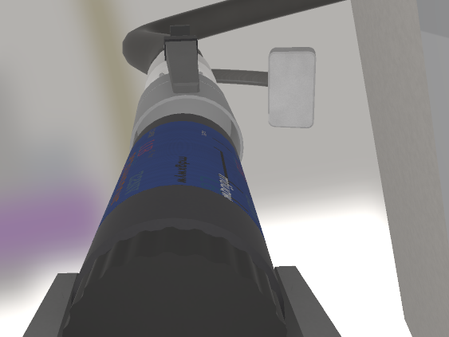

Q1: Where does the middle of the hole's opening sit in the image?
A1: (186, 150)

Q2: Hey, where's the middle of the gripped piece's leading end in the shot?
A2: (183, 165)

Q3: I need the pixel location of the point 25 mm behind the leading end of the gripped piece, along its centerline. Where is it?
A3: (182, 183)

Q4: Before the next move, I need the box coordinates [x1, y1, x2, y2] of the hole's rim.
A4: [132, 98, 240, 198]

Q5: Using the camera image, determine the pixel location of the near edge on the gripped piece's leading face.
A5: (178, 116)

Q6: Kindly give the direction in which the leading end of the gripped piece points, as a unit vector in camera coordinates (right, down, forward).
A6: [0.05, -0.20, 0.98]

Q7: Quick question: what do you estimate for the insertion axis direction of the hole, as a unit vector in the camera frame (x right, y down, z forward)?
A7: [0.00, -0.28, 0.96]

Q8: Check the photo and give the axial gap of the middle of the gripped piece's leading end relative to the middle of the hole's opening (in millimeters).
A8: 25.9 mm

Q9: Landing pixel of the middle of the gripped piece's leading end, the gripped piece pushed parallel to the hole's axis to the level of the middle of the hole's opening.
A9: (182, 147)

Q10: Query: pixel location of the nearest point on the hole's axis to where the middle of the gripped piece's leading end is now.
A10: (188, 168)

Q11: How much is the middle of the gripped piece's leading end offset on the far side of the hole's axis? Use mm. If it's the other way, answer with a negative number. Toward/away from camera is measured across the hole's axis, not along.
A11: -2.2

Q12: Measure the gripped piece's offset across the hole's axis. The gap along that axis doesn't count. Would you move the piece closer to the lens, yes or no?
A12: No

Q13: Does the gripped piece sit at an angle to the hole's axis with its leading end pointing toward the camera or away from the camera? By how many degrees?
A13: Away, 5 degrees

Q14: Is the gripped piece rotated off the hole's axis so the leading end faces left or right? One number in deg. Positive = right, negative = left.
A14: 3

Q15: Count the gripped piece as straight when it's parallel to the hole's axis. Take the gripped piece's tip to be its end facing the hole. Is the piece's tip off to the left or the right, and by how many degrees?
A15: The right, 3°
